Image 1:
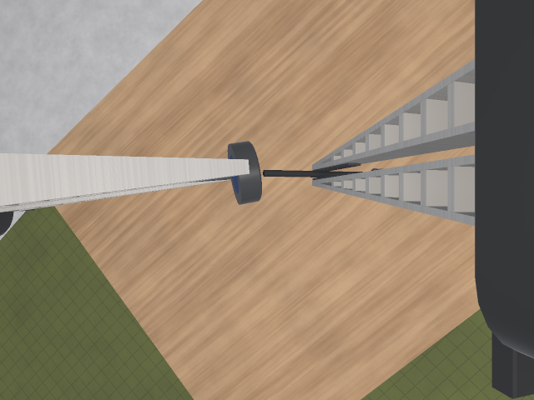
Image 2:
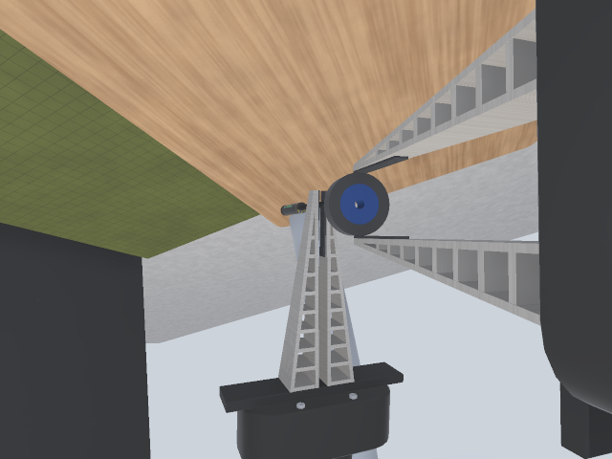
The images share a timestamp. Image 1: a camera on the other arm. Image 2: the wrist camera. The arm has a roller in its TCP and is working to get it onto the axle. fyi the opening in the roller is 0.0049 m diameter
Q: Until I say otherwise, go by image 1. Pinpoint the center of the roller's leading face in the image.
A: (254, 171)
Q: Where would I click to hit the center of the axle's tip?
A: (263, 173)
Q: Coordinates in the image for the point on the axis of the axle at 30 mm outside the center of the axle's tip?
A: (206, 172)
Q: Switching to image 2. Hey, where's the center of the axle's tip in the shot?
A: (346, 200)
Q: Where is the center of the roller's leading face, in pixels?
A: (352, 205)
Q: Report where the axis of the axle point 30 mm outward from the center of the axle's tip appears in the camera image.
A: (377, 195)
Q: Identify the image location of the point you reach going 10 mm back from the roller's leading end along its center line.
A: (359, 204)
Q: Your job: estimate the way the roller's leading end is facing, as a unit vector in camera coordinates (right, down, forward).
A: [-0.20, 0.01, 0.98]
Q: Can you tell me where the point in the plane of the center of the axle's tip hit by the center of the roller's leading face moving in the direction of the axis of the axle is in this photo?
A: (347, 206)
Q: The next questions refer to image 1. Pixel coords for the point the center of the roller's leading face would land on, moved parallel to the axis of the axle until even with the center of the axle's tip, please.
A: (265, 171)
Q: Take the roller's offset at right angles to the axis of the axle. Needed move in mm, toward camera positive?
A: -3.1 mm
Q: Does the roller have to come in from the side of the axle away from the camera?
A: No
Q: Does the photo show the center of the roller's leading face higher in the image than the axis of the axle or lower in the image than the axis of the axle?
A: Higher
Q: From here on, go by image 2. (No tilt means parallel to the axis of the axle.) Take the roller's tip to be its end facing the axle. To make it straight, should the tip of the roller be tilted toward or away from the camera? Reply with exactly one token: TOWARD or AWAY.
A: TOWARD
